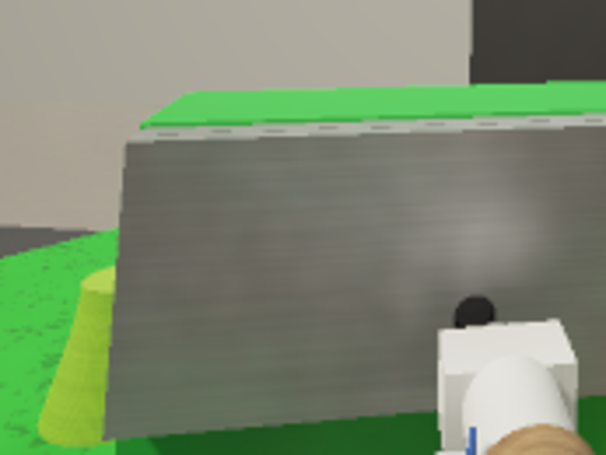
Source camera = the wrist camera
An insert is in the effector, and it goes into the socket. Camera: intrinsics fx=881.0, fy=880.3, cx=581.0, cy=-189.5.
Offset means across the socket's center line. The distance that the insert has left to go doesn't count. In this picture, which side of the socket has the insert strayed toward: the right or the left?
It has strayed toward the right.
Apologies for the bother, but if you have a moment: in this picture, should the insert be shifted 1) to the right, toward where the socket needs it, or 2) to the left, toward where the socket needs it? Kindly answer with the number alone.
2
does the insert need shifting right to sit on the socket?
no
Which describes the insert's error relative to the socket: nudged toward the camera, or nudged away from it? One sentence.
It's nudged away from the camera.
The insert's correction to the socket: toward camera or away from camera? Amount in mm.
Toward camera, 1.7 mm.
